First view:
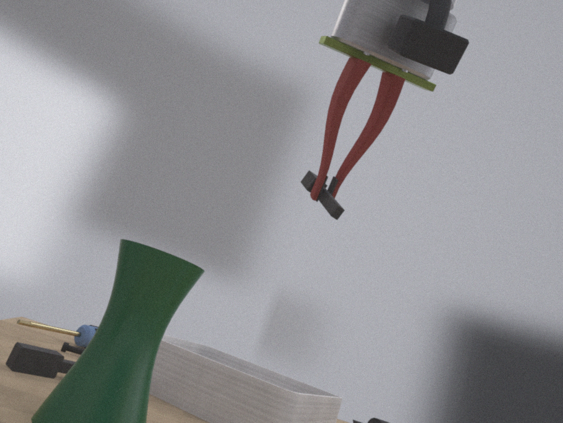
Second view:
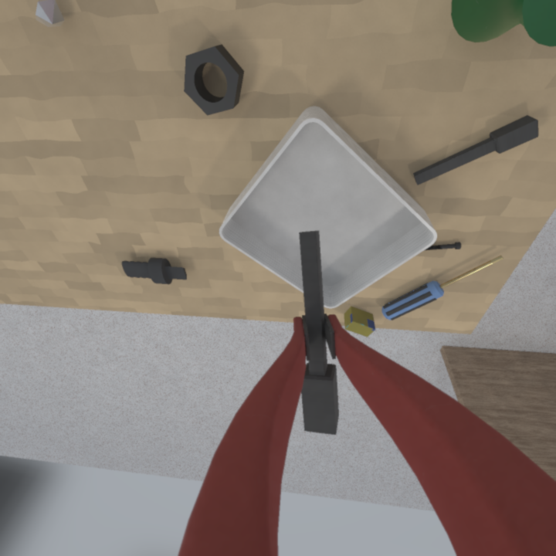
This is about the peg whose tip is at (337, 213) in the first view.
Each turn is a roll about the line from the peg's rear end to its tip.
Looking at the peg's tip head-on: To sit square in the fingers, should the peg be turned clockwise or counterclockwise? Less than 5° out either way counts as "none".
Counterclockwise
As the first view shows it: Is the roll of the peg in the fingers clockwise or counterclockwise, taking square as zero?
Clockwise
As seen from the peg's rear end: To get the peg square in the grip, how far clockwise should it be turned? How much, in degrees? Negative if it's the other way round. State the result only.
14
